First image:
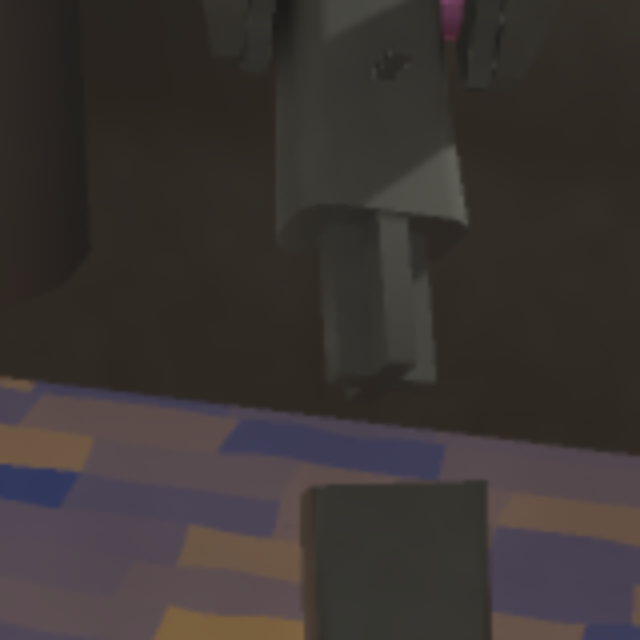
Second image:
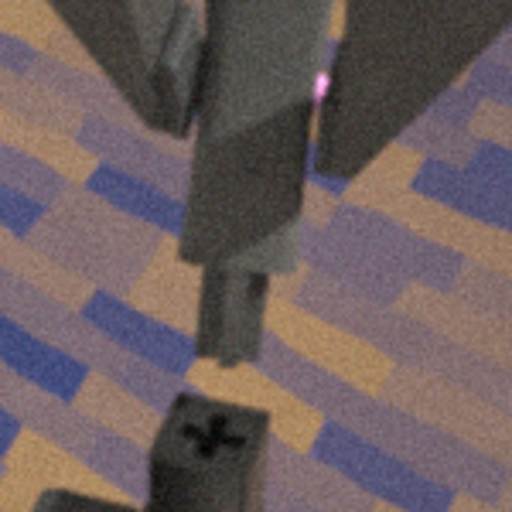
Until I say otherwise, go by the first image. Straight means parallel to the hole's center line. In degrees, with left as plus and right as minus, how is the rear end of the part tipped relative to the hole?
+1.8°
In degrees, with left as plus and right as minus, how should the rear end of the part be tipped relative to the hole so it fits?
-1.8°
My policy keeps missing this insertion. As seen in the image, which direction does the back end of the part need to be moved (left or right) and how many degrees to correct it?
Right, 1.8 degrees
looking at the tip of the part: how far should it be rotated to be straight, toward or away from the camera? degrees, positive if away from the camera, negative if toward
+17.4°
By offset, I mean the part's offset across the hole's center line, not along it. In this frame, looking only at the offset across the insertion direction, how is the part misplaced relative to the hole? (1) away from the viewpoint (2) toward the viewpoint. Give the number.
1
